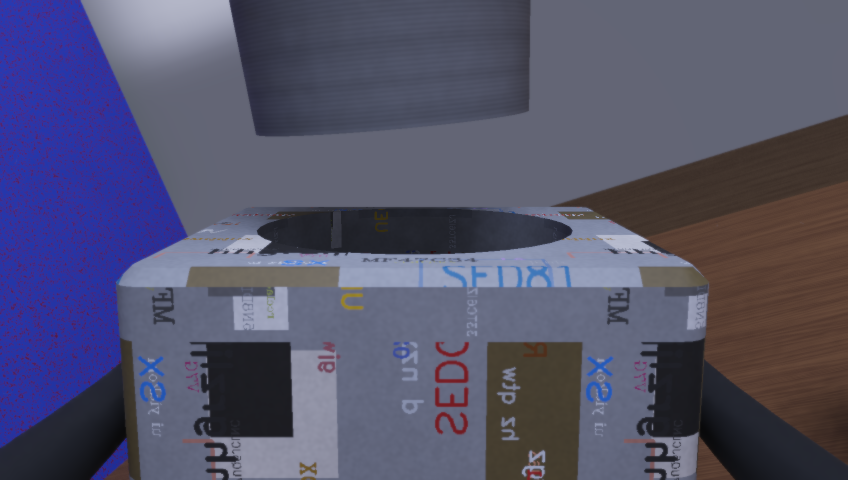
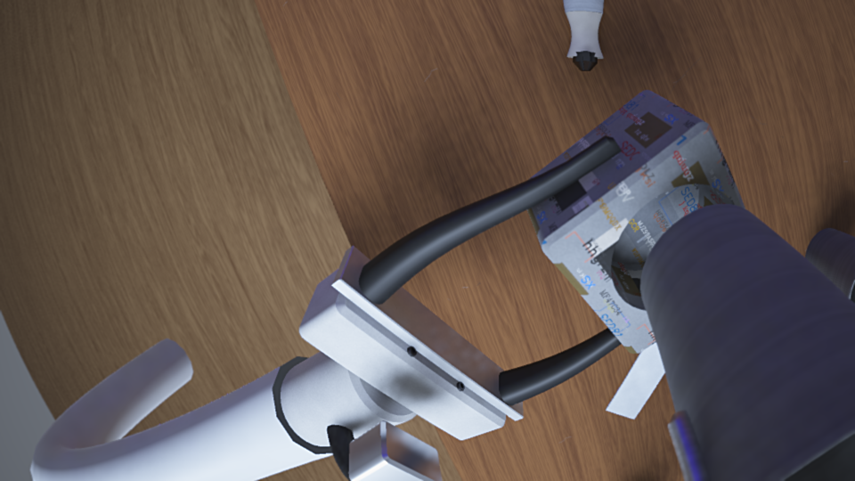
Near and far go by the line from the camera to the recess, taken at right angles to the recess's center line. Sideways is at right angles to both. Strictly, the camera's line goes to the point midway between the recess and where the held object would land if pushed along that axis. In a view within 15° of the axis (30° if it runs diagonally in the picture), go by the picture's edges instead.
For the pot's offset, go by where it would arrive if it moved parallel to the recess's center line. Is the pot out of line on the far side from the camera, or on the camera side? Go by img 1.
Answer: On the far side from the camera, 3.5 mm.

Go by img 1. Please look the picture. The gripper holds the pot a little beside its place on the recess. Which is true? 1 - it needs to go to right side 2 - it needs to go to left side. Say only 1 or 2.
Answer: 1

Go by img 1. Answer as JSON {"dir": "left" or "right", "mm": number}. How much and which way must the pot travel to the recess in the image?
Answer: {"dir": "right", "mm": 3.8}

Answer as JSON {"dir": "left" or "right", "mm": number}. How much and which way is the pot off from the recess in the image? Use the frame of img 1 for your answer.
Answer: {"dir": "left", "mm": 3.8}

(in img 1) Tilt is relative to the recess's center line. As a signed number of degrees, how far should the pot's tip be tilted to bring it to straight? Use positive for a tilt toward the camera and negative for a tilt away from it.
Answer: +3°

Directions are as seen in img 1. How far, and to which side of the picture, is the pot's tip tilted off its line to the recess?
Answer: 5° to the right
